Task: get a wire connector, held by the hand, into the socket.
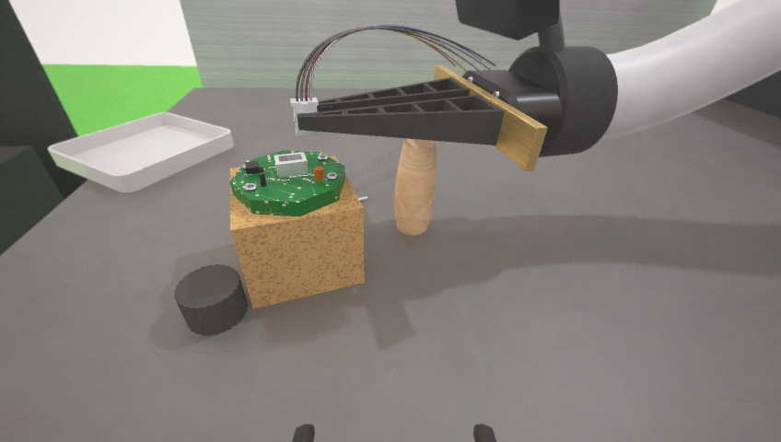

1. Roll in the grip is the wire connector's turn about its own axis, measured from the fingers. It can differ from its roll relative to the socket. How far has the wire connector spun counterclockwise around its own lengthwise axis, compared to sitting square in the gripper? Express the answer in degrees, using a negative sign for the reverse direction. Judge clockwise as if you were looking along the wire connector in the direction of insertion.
0

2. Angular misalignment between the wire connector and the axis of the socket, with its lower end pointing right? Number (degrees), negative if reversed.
0

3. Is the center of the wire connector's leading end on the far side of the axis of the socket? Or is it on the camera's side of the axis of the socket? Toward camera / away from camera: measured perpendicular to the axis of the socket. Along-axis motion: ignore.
Far side

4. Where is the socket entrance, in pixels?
[290, 157]

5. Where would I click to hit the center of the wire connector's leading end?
[307, 133]

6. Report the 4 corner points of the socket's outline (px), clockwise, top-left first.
[278, 156], [300, 153], [302, 159], [279, 161]

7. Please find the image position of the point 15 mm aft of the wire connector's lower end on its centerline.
[304, 108]

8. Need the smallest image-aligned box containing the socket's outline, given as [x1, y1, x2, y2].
[278, 153, 302, 161]

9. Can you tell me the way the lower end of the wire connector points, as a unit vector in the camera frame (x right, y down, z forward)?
[-0.04, 0.81, 0.59]

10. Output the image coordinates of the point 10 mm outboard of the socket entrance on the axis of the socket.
[288, 141]

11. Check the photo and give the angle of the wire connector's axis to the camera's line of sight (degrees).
68°

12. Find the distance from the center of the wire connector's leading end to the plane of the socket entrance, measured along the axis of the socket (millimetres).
12.4 mm

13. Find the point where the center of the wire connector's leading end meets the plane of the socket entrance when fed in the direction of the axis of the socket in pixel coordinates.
[309, 152]
